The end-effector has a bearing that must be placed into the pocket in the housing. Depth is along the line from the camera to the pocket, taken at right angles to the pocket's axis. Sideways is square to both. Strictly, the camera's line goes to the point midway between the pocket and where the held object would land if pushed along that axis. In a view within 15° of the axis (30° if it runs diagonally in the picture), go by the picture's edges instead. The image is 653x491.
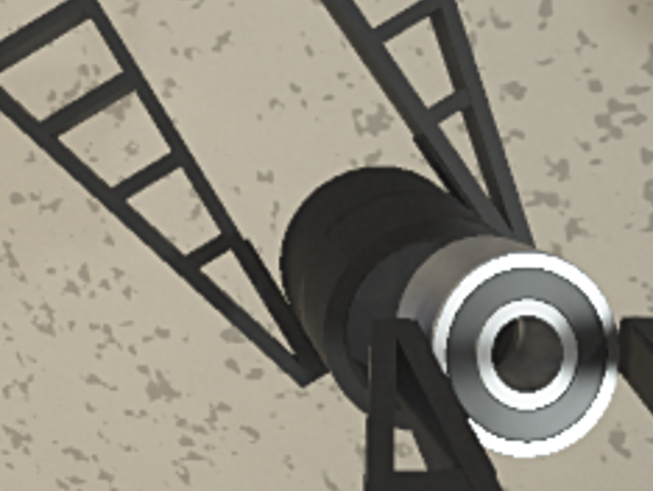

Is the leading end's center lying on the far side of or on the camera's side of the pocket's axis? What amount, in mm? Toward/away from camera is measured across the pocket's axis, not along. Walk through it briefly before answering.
Leading end at (485,331), pocket at (435,327)
Gap along the axis ≈ 13.7 mm
Pushed straight in, it lands at (437,281)
Its miss has a component of 32.5 px towards the camera
Scale that way ≈ 6.82 px/mm
Offset = 32.5 / 6.82 = 4.8 mm
Answer: Camera's side, 4.8 mm
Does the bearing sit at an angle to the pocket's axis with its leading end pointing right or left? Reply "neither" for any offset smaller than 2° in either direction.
Left
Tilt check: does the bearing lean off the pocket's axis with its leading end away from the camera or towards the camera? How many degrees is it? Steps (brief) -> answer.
Leading end at (485,331)
10 mm back along its center line: (535,358)
If it were straight, that would be at (529,375)
The difference has a component of 7.6 px towards the camera
At about 8.23 px/mm, that's 7.6 / 8.23 = 0.9 mm
Its tail end leans asin(0.9 / 10) = 5° that way, so its leading end points away from the camera
Answer: Away, 5°
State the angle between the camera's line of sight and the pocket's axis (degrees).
35°
